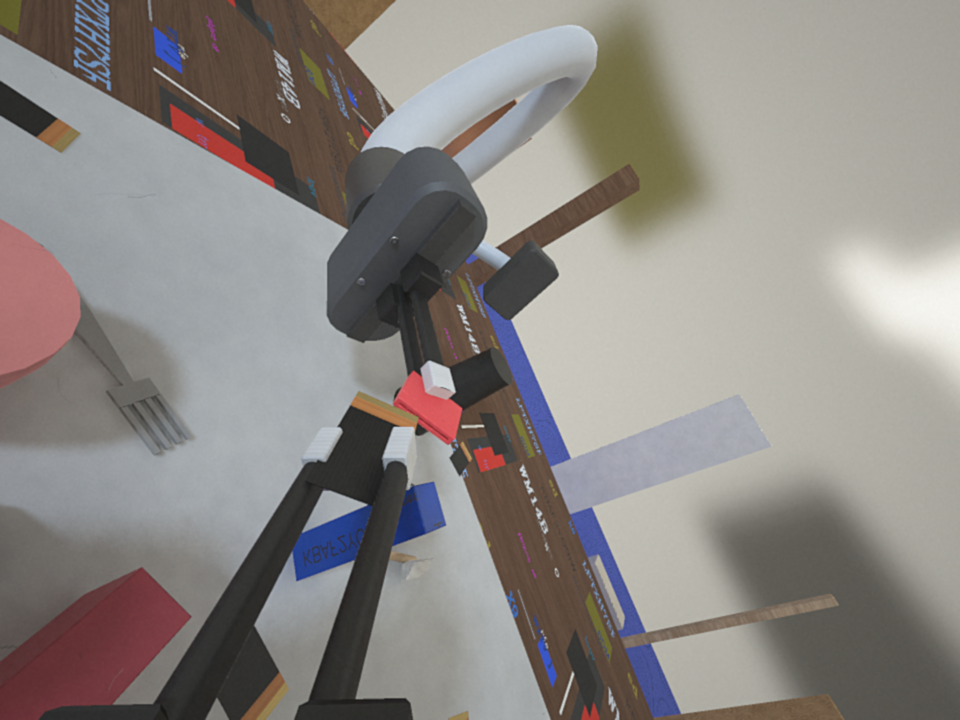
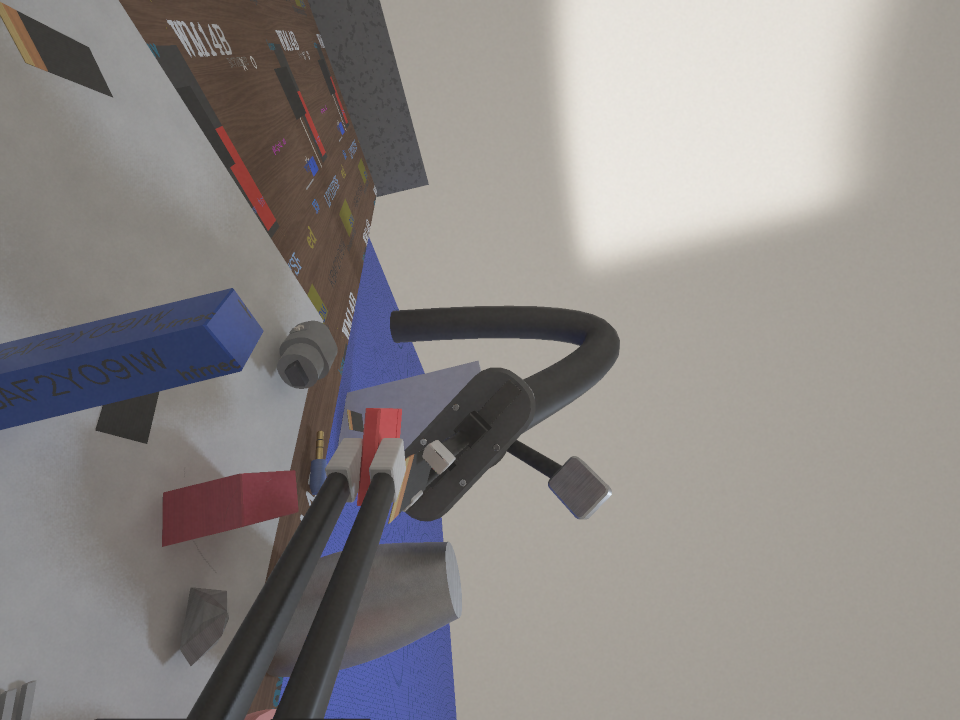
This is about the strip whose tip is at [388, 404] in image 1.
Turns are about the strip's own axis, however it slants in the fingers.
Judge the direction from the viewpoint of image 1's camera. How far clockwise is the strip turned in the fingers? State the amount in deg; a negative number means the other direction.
29
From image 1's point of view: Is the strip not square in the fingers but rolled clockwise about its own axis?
yes
